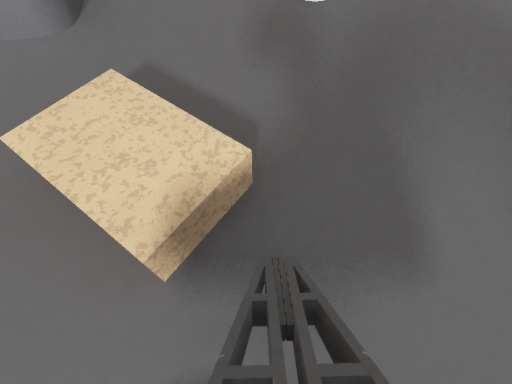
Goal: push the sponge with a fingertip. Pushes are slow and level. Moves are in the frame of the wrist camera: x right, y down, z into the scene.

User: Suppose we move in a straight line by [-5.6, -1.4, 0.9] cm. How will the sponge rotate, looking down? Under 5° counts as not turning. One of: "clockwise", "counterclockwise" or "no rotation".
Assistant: clockwise

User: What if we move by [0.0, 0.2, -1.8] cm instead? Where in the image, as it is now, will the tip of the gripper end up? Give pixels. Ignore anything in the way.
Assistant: [280, 280]
